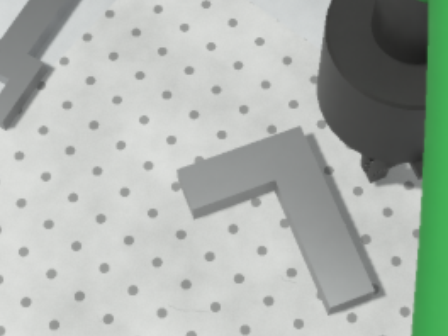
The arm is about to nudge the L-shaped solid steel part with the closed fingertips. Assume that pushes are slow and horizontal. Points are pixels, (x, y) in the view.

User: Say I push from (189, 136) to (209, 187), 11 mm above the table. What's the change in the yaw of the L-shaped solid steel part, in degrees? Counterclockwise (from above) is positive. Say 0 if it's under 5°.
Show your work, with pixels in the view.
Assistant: In the view, it goes mostly down.
The center of mass is at (285, 206).
The push's line passes left of the center of mass.
Pushing down, left of the center of mass, turns it counterclockwise.
Answer: 13
